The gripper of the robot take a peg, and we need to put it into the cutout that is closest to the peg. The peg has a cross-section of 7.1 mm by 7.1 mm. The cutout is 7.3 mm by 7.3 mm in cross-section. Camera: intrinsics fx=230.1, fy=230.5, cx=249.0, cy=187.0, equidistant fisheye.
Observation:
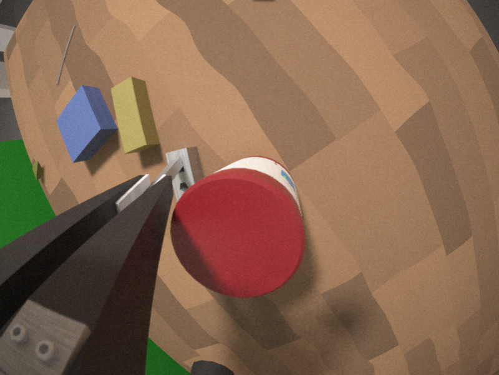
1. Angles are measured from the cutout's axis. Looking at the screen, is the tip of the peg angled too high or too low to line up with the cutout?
Too high
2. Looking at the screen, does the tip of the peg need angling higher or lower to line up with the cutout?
Lower
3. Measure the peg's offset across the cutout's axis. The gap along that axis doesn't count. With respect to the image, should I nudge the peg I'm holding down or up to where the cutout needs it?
down
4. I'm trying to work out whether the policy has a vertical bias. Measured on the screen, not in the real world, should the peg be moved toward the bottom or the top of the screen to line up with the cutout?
Bottom
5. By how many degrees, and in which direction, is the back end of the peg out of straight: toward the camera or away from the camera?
7°, toward the camera
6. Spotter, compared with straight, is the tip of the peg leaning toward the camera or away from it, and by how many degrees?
Away from the camera, 7°
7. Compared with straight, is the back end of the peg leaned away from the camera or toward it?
Toward the camera
